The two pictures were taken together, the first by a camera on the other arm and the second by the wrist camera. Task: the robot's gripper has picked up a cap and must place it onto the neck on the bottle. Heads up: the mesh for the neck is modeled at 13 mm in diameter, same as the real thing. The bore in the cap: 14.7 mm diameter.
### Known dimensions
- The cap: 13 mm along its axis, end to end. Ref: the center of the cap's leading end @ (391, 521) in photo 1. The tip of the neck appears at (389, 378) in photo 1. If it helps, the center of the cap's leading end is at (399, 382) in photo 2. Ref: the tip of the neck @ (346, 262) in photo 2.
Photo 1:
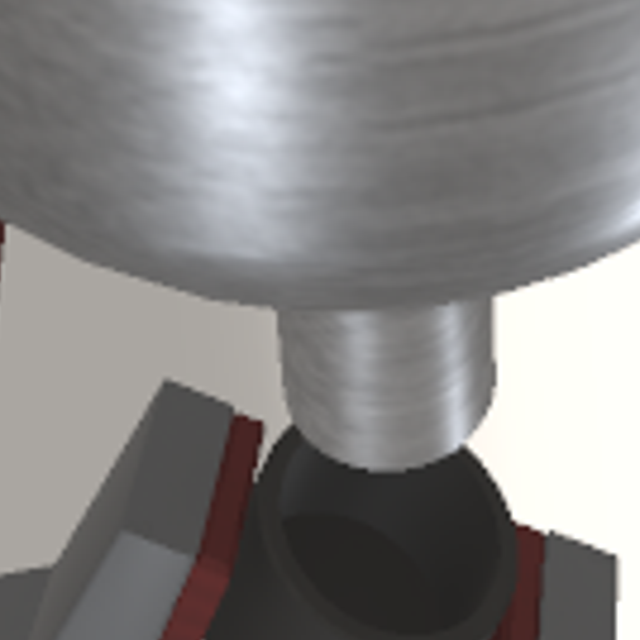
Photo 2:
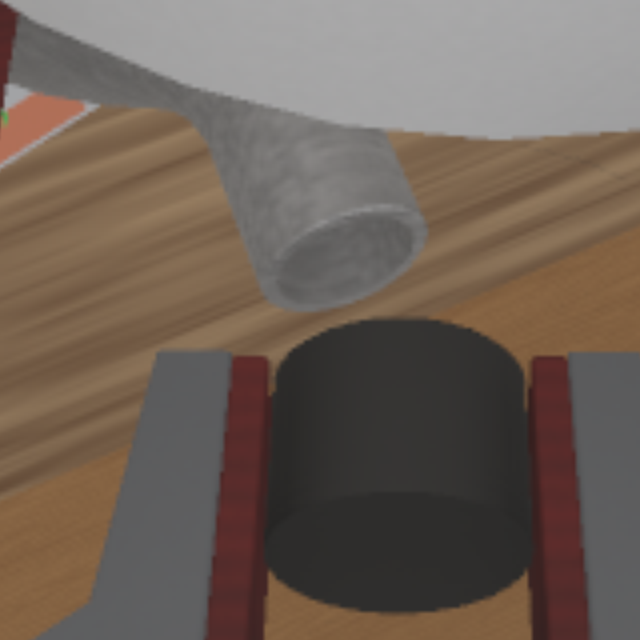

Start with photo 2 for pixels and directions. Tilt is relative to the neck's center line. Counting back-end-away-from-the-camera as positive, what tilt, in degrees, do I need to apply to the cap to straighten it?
7 degrees
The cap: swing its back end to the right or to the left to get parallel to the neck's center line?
Right
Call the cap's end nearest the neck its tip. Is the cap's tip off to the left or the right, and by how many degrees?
The right, 20°
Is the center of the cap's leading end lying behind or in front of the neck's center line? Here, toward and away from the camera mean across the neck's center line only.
In front
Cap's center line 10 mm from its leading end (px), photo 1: (341, 612)
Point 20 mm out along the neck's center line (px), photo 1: (401, 580)
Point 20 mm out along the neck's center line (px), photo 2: (445, 507)
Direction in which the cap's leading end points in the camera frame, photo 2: [-0.01, -0.71, 0.70]
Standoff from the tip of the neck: 11 mm
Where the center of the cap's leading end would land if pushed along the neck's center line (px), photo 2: (345, 249)
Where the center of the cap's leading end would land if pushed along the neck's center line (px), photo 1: (383, 403)
